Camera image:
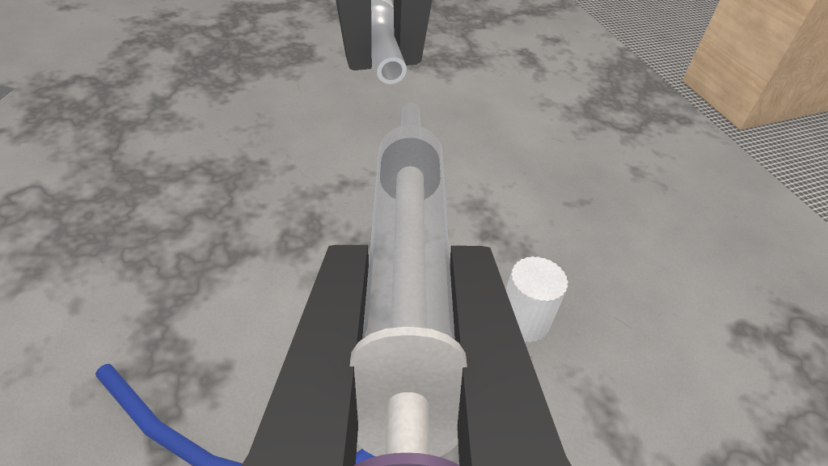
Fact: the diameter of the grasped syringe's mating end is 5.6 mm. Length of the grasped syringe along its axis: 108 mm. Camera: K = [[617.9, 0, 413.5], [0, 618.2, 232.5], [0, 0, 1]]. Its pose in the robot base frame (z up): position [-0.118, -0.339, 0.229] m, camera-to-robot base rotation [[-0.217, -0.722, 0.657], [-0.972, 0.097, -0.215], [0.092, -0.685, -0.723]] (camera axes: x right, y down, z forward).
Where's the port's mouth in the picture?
[391, 70]
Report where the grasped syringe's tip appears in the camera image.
[410, 110]
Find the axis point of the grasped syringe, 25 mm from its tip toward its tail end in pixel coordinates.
[410, 160]
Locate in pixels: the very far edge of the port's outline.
[395, 79]
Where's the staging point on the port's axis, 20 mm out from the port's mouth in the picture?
[406, 109]
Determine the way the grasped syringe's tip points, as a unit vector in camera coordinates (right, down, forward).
[0.00, -0.62, 0.78]
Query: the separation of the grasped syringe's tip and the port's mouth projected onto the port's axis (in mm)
23.2
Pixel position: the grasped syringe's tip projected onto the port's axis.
[408, 116]
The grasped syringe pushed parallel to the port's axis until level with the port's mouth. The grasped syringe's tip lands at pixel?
[393, 64]
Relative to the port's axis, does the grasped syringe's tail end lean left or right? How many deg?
10° left
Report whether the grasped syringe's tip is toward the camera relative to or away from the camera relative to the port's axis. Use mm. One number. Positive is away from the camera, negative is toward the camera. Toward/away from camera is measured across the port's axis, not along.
-1.8
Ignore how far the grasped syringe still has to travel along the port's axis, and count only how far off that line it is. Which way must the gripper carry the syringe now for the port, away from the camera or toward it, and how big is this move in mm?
Away from the camera, 1.8 mm.
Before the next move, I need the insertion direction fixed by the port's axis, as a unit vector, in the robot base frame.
[1.00, 0.00, -0.02]
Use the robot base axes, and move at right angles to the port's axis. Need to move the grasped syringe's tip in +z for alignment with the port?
No
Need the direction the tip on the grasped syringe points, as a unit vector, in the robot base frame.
[0.96, -0.23, -0.14]
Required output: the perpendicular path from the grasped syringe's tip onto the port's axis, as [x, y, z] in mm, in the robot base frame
[0.0, 0.4, -2.1]
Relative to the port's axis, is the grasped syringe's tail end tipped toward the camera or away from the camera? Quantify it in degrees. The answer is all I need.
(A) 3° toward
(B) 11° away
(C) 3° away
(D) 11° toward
D
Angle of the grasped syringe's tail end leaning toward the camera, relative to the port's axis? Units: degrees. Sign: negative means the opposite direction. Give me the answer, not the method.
11
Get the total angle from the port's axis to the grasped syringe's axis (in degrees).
15
